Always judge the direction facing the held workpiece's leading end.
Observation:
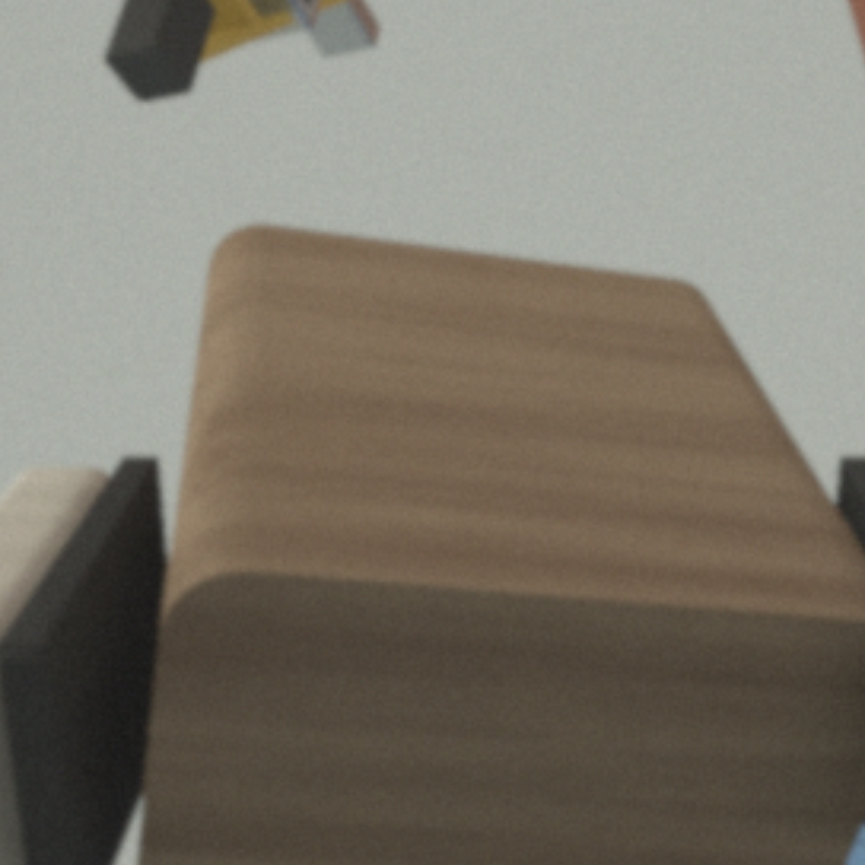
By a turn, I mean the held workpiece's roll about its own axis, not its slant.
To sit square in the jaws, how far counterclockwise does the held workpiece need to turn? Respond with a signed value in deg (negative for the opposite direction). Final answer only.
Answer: -11.2

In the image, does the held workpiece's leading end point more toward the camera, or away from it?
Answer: Away
